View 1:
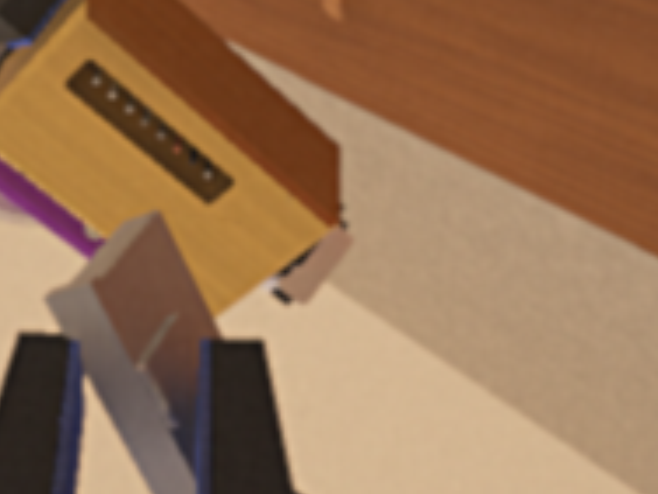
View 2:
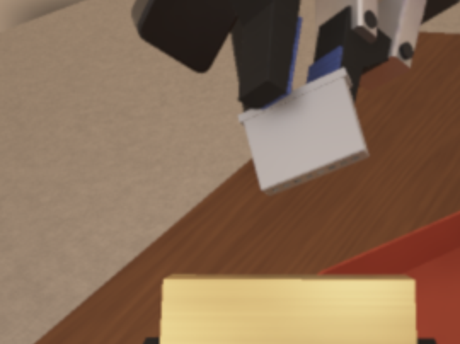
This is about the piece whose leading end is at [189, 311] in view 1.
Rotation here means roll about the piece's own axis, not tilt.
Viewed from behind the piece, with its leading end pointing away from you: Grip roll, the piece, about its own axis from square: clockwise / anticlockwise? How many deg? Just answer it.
29° anticlockwise
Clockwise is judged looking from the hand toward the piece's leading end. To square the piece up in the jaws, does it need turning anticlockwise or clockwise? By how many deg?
29° clockwise
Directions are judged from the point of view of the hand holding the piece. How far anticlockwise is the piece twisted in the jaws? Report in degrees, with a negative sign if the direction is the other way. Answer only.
29
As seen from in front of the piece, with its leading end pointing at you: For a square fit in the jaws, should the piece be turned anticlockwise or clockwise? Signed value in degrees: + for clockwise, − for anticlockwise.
-29
